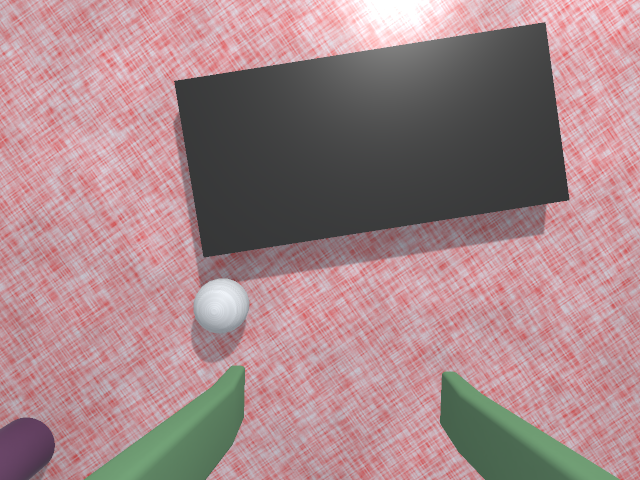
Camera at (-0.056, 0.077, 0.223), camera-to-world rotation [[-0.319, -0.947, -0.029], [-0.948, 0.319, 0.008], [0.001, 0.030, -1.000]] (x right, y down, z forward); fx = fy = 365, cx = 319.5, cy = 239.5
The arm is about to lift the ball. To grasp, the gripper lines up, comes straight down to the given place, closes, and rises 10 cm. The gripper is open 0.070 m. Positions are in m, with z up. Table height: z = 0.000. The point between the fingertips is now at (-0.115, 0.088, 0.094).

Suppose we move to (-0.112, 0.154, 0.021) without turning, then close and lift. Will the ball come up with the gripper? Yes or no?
No

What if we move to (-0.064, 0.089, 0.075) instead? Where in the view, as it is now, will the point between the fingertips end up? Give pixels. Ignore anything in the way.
(297, 258)

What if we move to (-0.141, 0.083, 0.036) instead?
(360, 389)

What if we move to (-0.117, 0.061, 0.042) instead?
(388, 334)

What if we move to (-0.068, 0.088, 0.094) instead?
(300, 272)
